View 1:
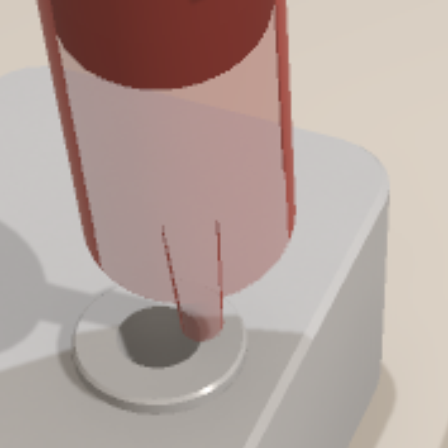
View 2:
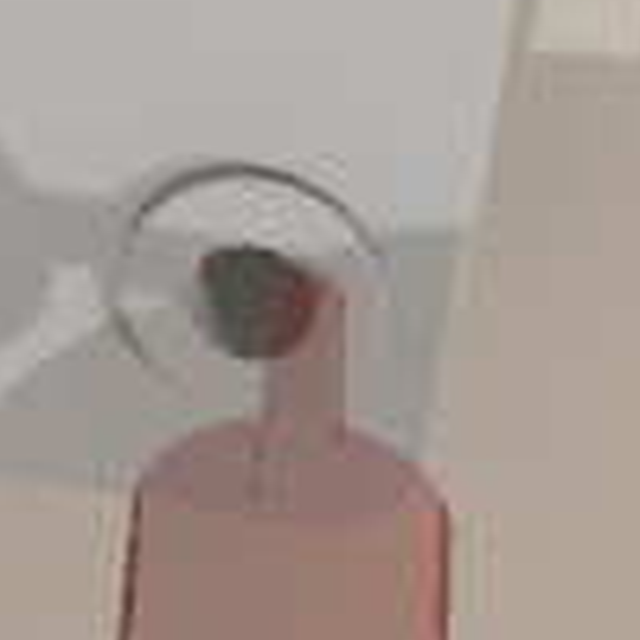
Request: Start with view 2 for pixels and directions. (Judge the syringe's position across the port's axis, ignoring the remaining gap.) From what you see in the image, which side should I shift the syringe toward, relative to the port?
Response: The left

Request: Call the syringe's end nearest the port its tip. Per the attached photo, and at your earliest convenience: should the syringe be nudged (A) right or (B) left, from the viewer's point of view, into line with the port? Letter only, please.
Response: B

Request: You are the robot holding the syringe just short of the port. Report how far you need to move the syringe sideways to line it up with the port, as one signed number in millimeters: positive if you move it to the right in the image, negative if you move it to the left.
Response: -4 mm

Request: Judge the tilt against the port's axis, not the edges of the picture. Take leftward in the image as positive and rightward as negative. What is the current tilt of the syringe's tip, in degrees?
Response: 3°

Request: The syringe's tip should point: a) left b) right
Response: b

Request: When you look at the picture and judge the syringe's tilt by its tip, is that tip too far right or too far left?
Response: The tip is too far left.

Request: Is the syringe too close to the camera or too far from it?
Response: Too close

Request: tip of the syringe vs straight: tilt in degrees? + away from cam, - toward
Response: -12°

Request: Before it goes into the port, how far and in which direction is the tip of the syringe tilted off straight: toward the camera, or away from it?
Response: 12° toward the camera
